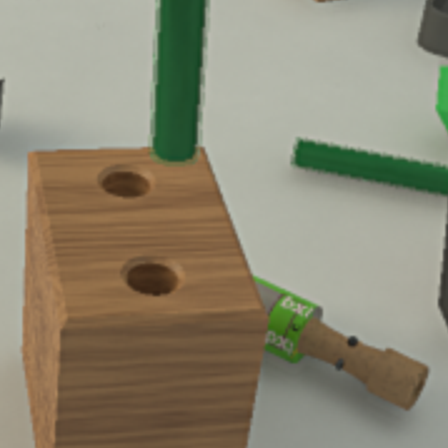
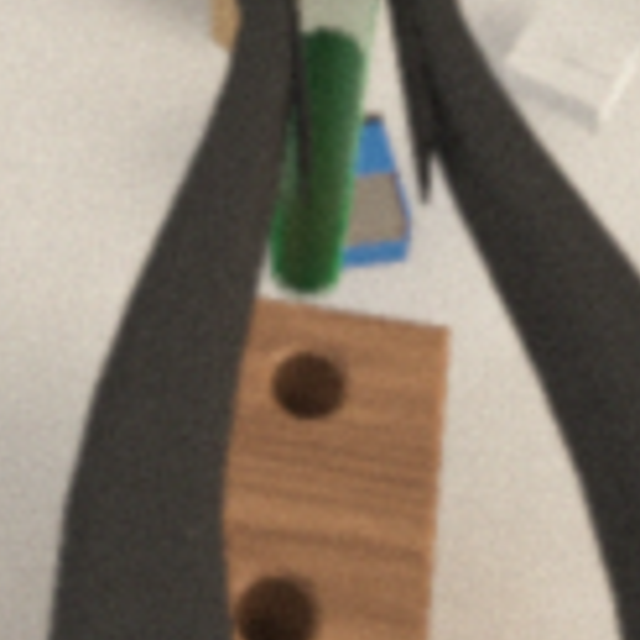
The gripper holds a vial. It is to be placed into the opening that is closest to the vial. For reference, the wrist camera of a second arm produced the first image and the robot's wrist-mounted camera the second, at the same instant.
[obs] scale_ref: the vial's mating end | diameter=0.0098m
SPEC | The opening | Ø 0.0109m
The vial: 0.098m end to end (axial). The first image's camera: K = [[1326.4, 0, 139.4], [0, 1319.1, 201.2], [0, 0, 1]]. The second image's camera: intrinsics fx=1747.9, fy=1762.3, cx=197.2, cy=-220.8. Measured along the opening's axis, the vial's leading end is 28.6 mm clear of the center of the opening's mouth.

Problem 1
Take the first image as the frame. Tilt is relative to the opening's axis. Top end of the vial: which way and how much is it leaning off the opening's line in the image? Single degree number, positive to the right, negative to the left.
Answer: -3°
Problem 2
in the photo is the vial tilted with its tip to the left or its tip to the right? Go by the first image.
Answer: right
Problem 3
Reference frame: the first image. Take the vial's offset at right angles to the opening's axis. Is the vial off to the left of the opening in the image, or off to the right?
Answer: It's off to the right.
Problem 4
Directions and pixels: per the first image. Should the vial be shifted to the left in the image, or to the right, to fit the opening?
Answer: It should be shifted to the left.
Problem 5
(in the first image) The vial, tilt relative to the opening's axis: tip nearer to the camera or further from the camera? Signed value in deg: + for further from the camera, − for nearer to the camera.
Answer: -8
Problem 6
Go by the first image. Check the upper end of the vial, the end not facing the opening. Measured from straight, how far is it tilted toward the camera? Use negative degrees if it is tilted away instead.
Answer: -8°
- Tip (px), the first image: [174, 157]
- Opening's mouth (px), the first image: [153, 274]
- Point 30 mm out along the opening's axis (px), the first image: [165, 152]
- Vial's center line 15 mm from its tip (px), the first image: [178, 84]
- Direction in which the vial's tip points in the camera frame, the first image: [-0.04, 0.89, 0.46]
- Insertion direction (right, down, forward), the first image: [-0.08, 0.81, 0.58]
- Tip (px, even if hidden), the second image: [305, 270]
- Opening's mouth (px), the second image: [307, 381]
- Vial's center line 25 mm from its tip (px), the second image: [314, 183]
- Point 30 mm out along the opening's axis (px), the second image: [319, 265]
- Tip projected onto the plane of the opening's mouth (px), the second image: [295, 381]
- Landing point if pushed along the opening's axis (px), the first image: [161, 273]
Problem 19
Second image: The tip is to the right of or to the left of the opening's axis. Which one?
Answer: Left
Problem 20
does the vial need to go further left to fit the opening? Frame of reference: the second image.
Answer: no
